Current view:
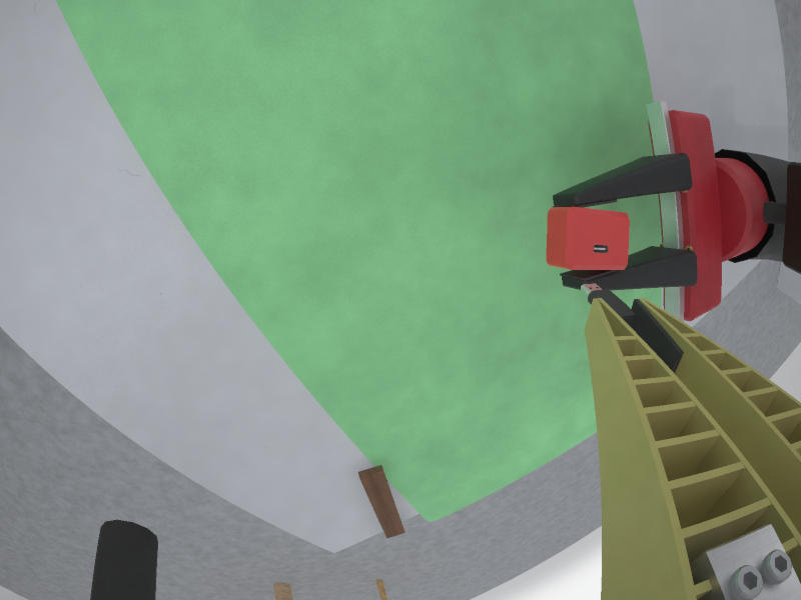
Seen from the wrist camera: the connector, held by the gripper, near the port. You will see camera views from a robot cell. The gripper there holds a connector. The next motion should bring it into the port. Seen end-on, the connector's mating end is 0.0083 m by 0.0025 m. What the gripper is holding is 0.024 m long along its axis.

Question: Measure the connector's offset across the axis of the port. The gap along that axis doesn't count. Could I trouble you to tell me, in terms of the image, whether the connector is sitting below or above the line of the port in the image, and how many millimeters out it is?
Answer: Below, 15.8 mm
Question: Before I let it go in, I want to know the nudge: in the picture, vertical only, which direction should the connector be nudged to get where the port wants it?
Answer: Up
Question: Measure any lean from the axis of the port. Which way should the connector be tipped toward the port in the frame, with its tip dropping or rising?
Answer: dropping
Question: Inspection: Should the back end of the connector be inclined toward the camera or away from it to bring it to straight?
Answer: The back end should be inclined 4° toward the camera.
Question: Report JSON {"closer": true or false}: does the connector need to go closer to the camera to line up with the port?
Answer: {"closer": false}
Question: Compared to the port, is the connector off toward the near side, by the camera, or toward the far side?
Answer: Toward the near side, 10.2 mm.
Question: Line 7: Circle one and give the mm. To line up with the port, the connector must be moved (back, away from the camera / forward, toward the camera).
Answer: Back, away from the camera, 10.2 mm
